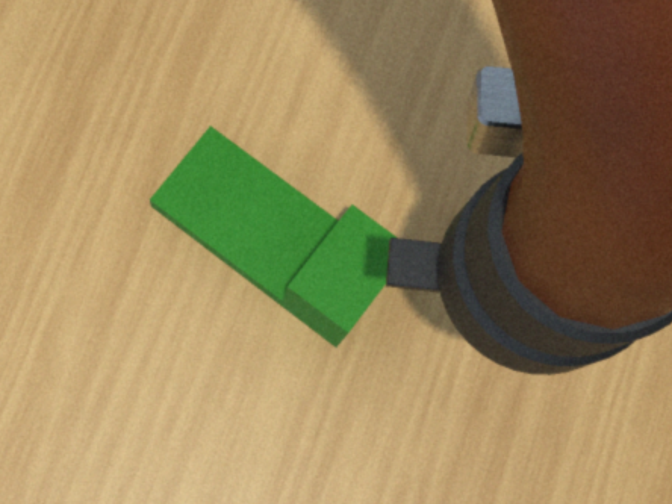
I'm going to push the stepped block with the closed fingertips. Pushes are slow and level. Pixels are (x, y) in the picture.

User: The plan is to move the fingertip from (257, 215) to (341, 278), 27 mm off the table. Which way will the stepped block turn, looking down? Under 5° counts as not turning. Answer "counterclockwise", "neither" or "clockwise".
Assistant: neither
